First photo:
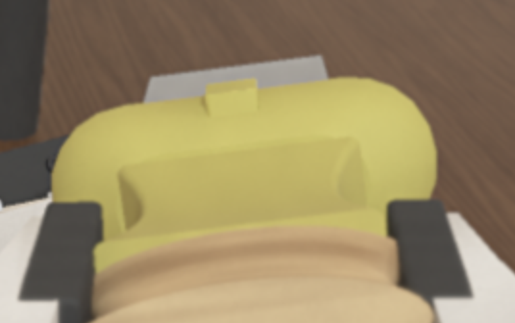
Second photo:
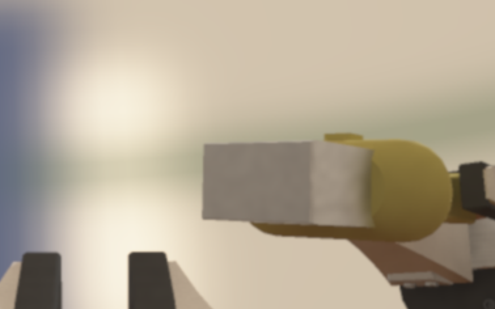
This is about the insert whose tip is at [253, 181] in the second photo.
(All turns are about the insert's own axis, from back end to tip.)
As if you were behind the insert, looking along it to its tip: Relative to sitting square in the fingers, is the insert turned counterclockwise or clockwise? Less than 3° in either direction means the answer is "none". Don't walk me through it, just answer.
Counterclockwise
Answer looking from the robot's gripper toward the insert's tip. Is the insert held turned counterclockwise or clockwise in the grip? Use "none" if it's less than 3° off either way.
Counterclockwise
